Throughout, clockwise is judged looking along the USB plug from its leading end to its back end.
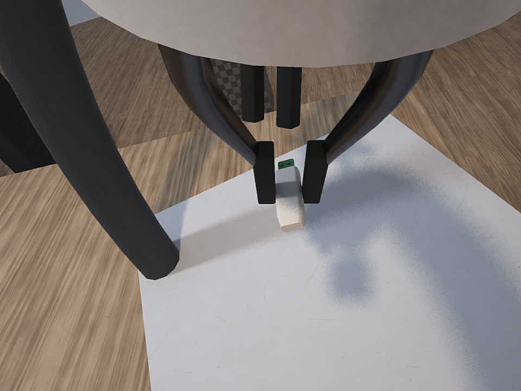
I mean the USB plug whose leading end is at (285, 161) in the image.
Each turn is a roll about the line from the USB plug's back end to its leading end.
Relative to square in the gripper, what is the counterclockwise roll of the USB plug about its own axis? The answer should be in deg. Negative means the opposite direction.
-17.8
